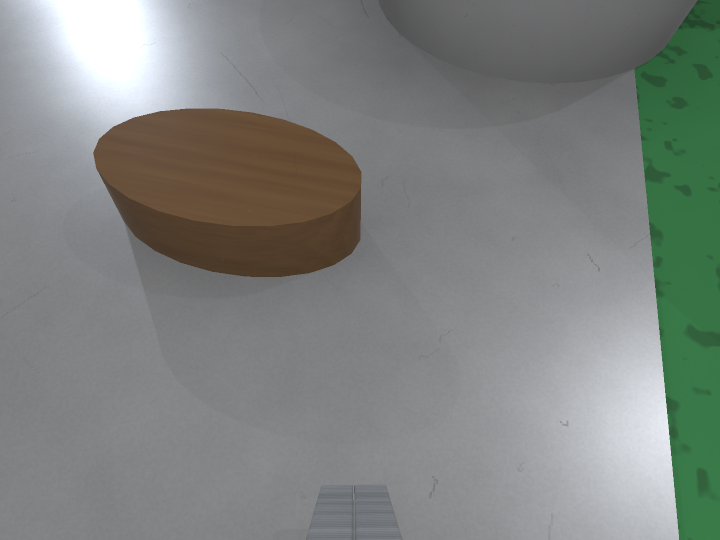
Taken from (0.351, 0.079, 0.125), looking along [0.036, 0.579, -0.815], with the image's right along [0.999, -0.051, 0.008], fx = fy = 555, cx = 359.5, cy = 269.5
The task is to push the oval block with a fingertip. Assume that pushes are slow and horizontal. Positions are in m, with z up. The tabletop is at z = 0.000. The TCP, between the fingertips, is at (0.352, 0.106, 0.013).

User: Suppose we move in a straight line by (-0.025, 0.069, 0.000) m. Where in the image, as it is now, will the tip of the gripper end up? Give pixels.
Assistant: (247, 221)

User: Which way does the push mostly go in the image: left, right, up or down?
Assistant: up

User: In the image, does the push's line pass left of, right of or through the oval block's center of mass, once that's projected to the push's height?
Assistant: Through it

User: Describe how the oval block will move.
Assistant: It slides along with almost no turn.

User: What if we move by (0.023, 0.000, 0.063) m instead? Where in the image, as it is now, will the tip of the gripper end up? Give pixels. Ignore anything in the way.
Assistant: (578, 321)

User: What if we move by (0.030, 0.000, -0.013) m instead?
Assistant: (493, 500)

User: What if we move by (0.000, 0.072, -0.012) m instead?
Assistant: (343, 238)
